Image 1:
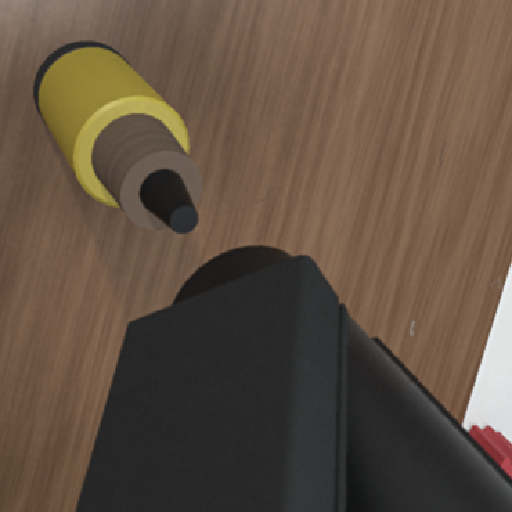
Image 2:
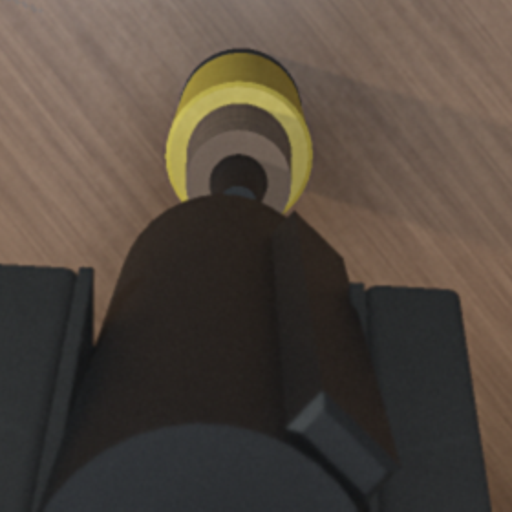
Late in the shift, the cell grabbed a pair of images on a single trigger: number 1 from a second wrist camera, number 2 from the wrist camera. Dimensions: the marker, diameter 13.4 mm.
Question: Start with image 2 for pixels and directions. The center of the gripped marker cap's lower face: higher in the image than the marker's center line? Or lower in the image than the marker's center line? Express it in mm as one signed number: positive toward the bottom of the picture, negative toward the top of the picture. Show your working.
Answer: Leading end at [221, 297], marker at [237, 205]
Gap along the axis ≈ 28.2 mm
Pushed straight on, it lands at [226, 218]
Its miss has a component of 13.6 px toward the bottom of the picture
Scale that way ≈ 9.54 px/mm
Offset = 13.6 / 9.54 = 1.4 mm
Final answer: 1.4
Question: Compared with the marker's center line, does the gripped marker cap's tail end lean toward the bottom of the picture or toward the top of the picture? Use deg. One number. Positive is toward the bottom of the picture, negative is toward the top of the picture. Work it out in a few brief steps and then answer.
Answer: Leading end at [221, 297]
30 mm back along its center line: [211, 440]
If it were straight, that would be at [211, 440]
The difference has a component of 0.7 px toward the bottom of the picture
At about 16.5 px/mm, that's 0.7 / 16.5 = 0.0 mm
Its tail end leans asin(0.0 / 30) = 0° that way
Final answer: 0
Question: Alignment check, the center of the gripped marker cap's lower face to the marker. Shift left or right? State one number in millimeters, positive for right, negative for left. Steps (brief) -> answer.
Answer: Leading end at [221, 297], marker at [237, 205]
Gap along the axis ≈ 28.2 mm
Pushed straight on, it lands at [226, 218]
Its miss has a component of 11.8 px left
Scale that way ≈ 9.47 px/mm
Offset = 11.8 / 9.47 = 1.2 mm
Final answer: 1.2
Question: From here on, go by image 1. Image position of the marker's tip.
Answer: [184, 220]
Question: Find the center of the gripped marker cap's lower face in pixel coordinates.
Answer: [242, 319]
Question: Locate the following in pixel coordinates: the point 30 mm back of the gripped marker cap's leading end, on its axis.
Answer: [365, 488]
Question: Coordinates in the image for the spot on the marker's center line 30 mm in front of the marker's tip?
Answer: [264, 324]
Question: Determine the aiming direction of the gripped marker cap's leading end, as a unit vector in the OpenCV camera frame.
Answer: [-0.43, -0.21, 0.88]
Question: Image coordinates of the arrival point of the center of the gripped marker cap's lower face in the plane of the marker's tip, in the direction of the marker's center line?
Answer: [170, 220]
